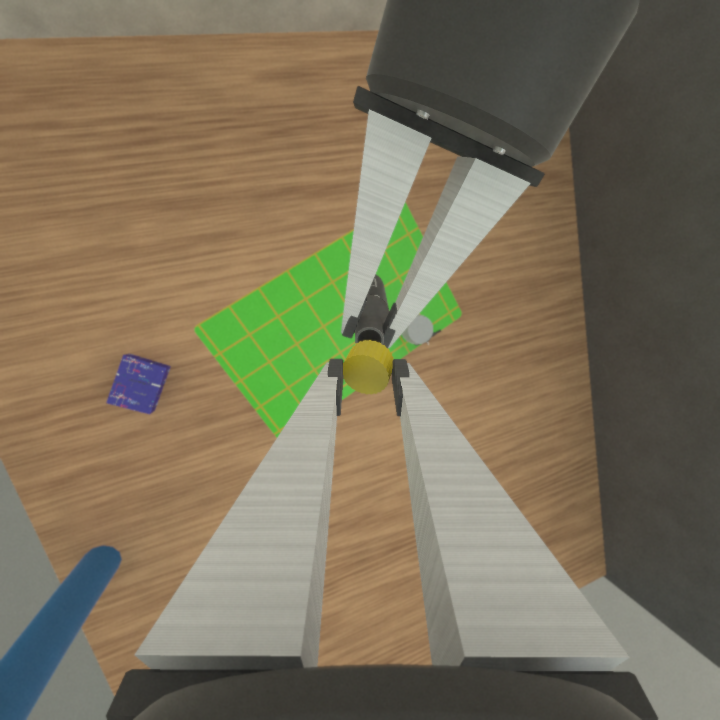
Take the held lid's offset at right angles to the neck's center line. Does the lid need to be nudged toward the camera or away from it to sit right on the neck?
Away from it

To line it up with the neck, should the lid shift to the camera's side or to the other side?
the other side

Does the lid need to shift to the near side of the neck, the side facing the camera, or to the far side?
far

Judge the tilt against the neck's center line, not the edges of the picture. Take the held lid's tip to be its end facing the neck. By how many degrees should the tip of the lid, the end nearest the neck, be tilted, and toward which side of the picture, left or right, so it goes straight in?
16° to the left

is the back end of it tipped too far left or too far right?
left
